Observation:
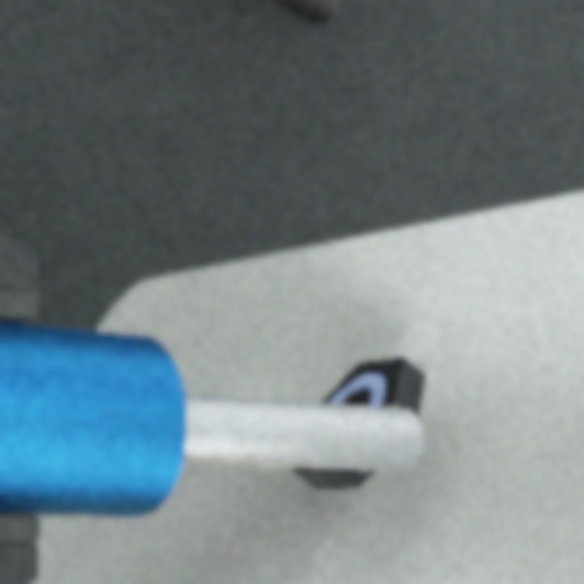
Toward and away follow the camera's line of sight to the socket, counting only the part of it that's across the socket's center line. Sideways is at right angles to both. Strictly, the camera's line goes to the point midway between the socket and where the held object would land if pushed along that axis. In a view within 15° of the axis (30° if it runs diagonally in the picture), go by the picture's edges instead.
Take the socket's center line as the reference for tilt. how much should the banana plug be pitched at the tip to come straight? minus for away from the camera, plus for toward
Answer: +16°

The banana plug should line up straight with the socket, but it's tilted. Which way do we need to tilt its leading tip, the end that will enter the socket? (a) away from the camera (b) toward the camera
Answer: b

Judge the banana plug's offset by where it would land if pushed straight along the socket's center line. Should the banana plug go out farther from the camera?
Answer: Yes

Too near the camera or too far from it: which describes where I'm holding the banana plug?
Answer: Too near the camera.

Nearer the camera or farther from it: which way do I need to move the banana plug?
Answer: Farther from it.

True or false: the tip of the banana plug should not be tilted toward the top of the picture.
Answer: True

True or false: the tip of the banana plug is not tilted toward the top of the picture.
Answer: False

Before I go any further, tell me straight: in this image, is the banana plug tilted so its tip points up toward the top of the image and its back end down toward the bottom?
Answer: Yes
